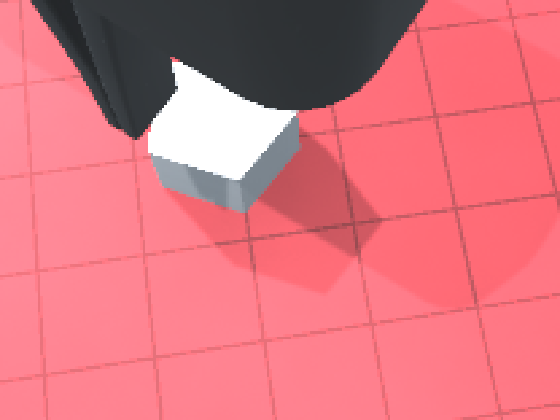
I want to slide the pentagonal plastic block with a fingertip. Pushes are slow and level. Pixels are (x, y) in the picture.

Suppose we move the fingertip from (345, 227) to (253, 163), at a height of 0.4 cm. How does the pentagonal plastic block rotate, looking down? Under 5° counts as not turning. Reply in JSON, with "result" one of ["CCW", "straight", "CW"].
{"result": "straight"}
